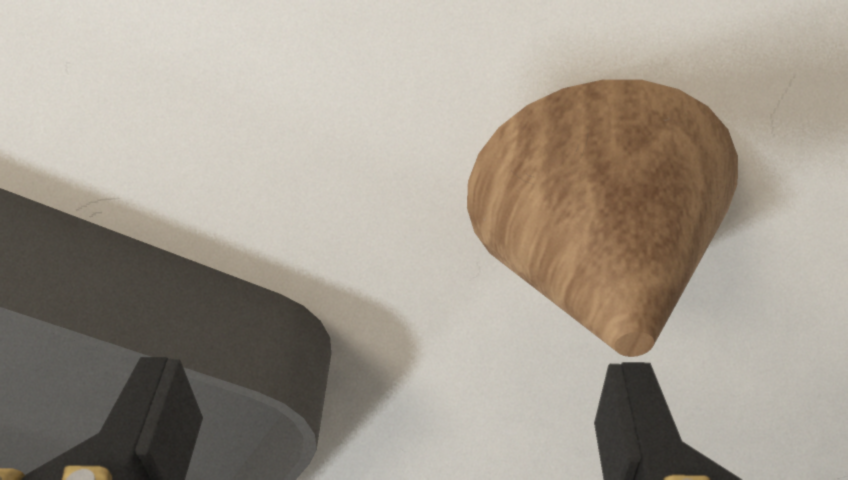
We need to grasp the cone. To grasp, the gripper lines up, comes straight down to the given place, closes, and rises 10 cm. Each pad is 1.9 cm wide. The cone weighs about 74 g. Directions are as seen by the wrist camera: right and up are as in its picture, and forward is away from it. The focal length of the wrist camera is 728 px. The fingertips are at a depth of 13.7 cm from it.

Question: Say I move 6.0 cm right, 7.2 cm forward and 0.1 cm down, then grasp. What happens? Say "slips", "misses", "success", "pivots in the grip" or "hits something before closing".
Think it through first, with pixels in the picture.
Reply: Open fingertips: (480, 340) and (750, 343)
Their height above the table: 4.4 cm
Way in: clear.
The fingers overlap it by 1.0 cm from their tips.
They meet a corner or a slope.
That's too steep for friction to hold.
Answer: slips

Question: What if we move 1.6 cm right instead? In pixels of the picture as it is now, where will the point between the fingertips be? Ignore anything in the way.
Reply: (479, 390)

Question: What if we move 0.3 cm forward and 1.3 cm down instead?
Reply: (395, 457)

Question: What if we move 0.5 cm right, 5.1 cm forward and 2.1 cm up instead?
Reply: (420, 270)

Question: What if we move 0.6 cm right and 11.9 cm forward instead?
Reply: (425, 320)
